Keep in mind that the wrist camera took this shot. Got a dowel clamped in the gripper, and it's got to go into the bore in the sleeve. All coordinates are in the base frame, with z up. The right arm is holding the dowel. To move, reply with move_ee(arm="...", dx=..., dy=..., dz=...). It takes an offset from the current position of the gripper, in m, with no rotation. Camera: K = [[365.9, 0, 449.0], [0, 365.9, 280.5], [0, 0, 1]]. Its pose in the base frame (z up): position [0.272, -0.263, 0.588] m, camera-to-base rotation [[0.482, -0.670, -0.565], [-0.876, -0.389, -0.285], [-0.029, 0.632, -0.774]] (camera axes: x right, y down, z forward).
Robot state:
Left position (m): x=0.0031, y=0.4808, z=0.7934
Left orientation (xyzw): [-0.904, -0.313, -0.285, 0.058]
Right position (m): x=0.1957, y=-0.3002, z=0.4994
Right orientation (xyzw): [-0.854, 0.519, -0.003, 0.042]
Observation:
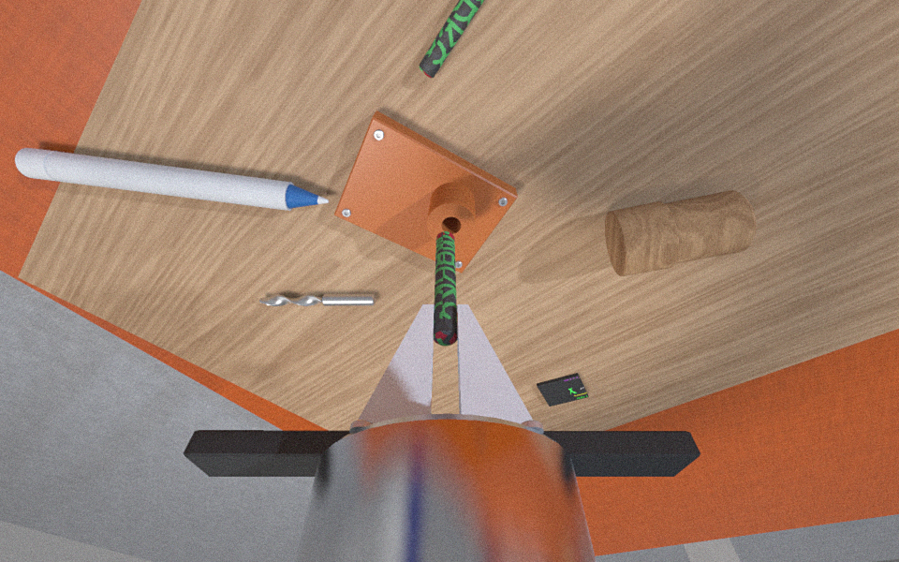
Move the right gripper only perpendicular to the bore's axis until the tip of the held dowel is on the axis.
move_ee(arm="right", dx=-0.0026, dy=-0.0038, dz=0.0000)
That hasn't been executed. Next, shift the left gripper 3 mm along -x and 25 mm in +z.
move_ee(arm="left", dx=-0.0030, dy=0.0000, dz=0.0250)
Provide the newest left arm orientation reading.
[-0.904, -0.313, -0.285, 0.058]
